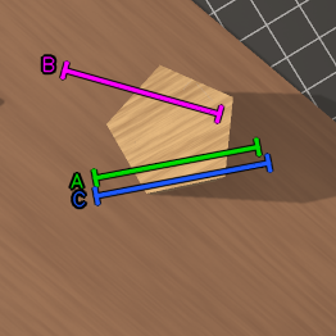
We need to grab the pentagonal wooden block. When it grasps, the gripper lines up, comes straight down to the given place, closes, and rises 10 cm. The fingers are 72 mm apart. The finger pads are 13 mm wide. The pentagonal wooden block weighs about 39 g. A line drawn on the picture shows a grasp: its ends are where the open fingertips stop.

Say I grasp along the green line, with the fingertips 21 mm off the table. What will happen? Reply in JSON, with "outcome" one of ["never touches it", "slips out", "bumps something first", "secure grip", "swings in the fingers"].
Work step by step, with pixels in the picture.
Open fingertips: (95, 178) and (257, 147)
Way in: clear.
The fingers overlap it by 17 mm from their tips.
Width at the pads: 42 mm
Once gripped, the pads press on it about 20° from head-on.
Weight: about 39 g
Center of mass: (174, 138), 11 mm horizontally from the middle of where it's gripped
The pads can hold that.
Answer: {"outcome": "secure grip"}
